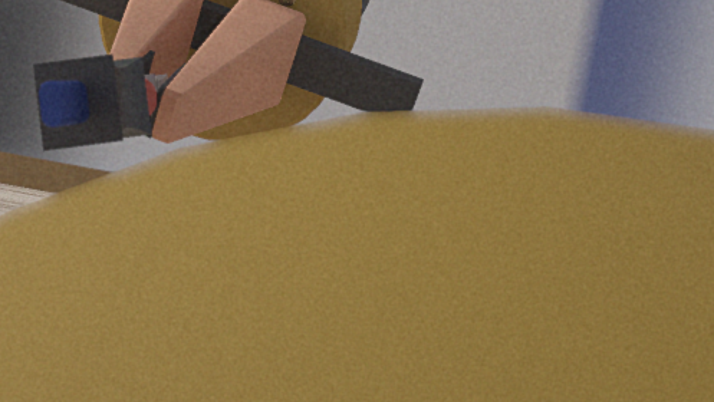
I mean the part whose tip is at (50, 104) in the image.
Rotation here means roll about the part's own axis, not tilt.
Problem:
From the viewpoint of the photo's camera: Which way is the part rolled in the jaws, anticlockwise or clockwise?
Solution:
anticlockwise
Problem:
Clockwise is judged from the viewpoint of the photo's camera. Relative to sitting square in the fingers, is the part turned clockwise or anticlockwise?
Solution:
anticlockwise
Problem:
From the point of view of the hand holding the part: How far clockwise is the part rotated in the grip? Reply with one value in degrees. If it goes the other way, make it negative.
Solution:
27
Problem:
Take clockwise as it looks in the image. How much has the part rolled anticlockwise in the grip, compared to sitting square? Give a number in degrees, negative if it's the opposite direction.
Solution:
27
